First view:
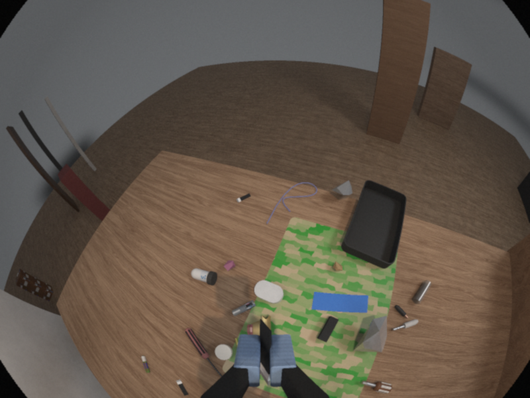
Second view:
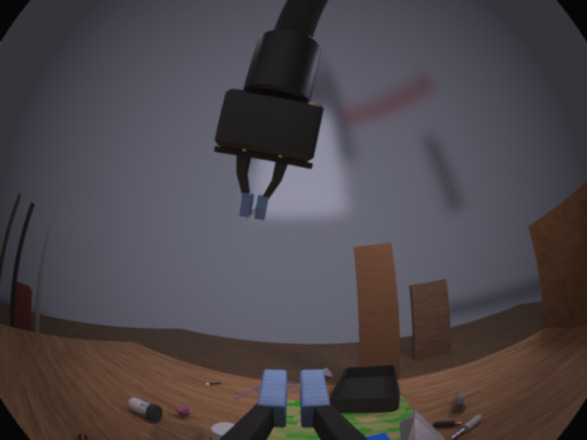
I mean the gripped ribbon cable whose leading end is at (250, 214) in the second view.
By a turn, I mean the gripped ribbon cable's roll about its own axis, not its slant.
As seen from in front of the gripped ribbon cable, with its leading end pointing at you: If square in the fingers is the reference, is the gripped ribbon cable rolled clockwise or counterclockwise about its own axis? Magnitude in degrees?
clockwise, 23°
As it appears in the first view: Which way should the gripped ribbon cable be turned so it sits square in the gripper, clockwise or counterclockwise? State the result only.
clockwise
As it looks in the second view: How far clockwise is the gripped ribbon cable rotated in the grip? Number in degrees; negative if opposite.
23
